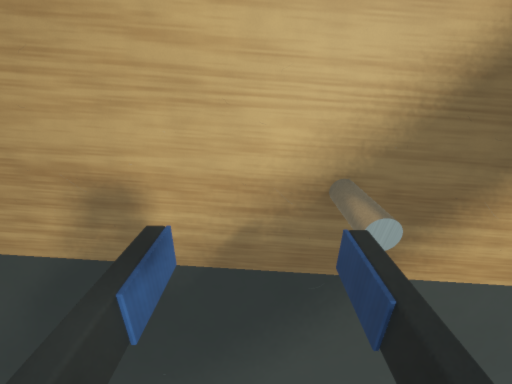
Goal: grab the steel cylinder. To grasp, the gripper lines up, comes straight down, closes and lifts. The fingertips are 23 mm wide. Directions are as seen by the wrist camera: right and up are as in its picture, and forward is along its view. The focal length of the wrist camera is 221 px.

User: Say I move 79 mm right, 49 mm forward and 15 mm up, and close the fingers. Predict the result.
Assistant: It's held firmly, and lifts cleanly.

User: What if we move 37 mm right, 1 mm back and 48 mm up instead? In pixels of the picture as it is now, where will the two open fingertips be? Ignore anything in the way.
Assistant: (250, 144) and (417, 147)

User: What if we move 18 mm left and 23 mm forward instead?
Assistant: (157, 235) and (292, 238)
